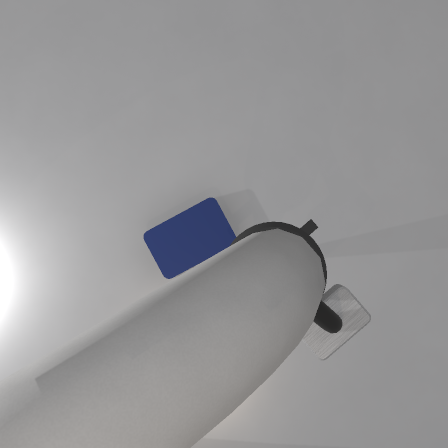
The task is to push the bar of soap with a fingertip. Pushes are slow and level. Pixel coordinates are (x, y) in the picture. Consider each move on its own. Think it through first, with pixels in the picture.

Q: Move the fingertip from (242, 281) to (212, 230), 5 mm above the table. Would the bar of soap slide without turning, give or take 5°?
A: Center of mass: (190, 237)
Looking along the push, its line passes 24 mm right of the center of mass.
Pushing on the right turns it counterclockwise.
Answer: No.

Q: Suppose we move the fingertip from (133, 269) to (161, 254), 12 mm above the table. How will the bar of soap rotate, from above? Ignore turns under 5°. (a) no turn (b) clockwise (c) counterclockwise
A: Center of mass: (190, 237)
The line of the push goes through the center of mass.
That leaves almost no lever to turn it.
Answer: a

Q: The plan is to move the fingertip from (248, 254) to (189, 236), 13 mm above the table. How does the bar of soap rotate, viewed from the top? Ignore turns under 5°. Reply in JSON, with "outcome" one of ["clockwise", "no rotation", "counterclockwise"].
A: Center of mass: (190, 237)
Looking along the push, its line passes 1 mm right of the center of mass.
The fingertip meets that side 45° from head-on, so it slides along it, and the force ends up right of the center of mass.
That turns it counterclockwise.
Answer: {"outcome": "counterclockwise"}

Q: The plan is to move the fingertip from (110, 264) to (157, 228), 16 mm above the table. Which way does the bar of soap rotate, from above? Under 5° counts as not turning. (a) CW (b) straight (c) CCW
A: Center of mass: (190, 237)
Looking along the push, its line passes 28 mm left of the center of mass.
Pushing on the left turns it clockwise.
Answer: a

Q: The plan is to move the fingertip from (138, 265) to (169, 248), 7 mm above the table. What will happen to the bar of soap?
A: Center of mass: (190, 237)
The line of the push goes through the center of mass.
That leaves almost no lever to turn it.
Answer: It slides along with almost no turn.

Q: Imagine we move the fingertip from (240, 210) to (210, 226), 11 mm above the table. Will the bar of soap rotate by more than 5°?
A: Center of mass: (190, 237)
Looking along the push, its line passes 1 mm right of the center of mass.
That leaves almost no lever to turn it.
Answer: No.

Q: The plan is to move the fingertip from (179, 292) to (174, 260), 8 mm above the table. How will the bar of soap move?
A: Center of mass: (190, 237)
Looking along the push, its line passes 21 mm left of the center of mass.
Pushing on the left turns it clockwise.
Answer: It slides, and turns clockwise by about 20° (seen from above).

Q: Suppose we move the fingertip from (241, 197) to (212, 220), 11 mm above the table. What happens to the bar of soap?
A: Center of mass: (190, 237)
The line of the push goes through the center of mass.
That leaves almost no lever to turn it.
Answer: It slides along with almost no turn.
